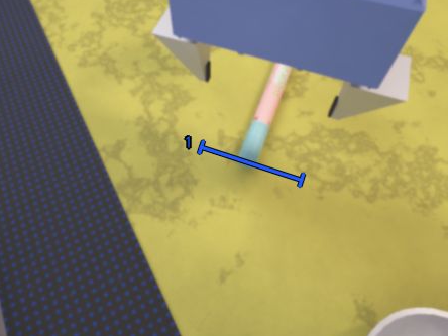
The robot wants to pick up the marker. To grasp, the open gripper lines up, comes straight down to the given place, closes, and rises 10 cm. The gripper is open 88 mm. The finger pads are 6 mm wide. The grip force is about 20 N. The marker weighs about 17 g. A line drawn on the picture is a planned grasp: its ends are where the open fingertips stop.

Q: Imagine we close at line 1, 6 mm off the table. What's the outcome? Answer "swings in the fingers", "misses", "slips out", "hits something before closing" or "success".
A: success
